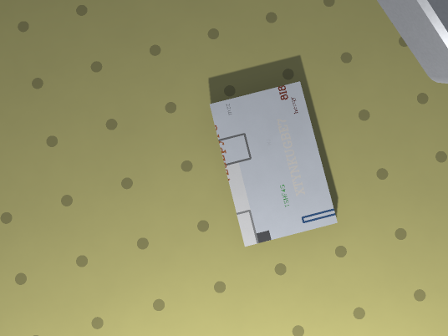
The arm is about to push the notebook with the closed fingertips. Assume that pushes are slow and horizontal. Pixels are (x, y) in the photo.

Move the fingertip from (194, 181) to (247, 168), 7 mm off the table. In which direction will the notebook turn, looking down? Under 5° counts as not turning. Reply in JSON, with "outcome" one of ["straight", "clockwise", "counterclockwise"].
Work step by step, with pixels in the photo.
In the photo, it goes mostly right.
The center of mass is at (272, 163).
The push's line passes through the center of mass.
Pushing right, through the center of mass, slides it with almost no turn.
Answer: {"outcome": "straight"}
